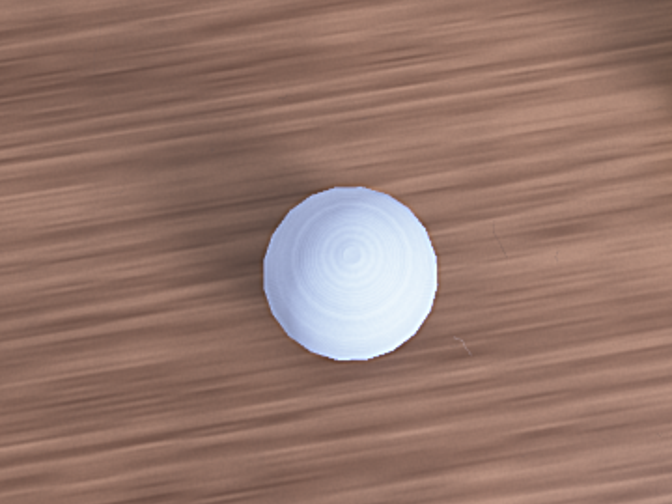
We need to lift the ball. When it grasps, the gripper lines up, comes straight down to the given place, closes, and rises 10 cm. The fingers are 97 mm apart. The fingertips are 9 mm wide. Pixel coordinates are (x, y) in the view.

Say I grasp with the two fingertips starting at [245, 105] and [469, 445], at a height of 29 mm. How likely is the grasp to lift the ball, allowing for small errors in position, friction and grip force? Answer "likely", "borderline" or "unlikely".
borderline
